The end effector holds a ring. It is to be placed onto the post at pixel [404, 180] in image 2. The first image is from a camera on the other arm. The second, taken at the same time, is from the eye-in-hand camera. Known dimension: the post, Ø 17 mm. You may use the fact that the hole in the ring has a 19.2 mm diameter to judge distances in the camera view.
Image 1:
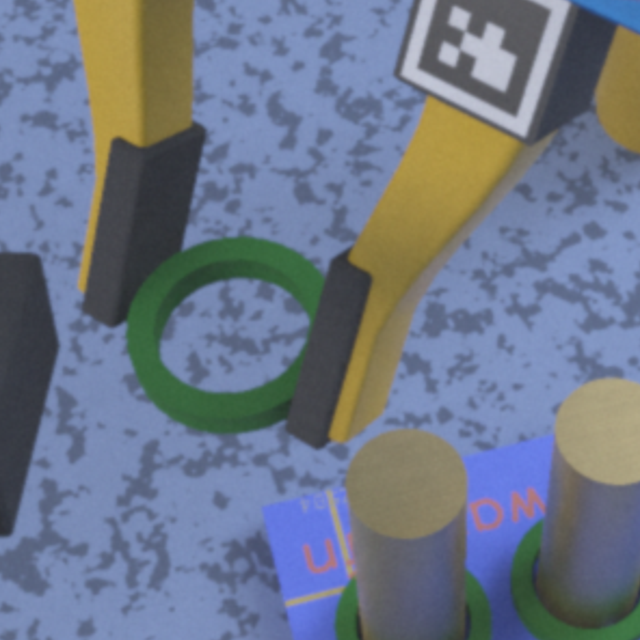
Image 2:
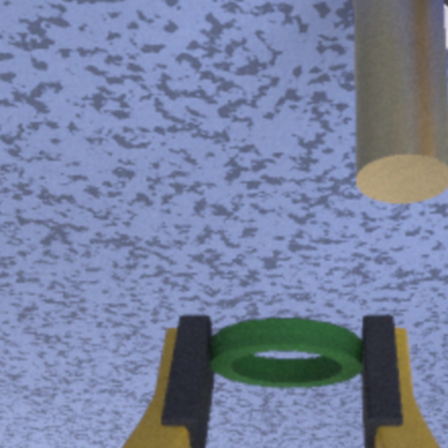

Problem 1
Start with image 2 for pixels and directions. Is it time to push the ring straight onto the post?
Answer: No. Move the ring 20.7 mm right and 6.1 mm closer to the camera. Then slide it straight on.
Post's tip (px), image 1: (406, 482)
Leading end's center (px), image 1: (236, 343)
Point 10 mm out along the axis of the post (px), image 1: (405, 449)
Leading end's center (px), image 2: (287, 342)
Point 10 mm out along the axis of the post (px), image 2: (405, 231)
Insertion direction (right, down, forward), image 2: [0.00, -0.95, 0.32]
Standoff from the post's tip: 28.0 mm
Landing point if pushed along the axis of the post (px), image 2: (289, 198)
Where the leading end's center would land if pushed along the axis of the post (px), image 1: (258, 446)
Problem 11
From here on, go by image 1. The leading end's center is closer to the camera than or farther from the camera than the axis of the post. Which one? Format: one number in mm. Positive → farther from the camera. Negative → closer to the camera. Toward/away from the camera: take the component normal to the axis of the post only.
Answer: 8.7
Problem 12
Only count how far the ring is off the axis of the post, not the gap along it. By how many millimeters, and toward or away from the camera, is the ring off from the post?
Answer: 8.7 mm away from the camera.
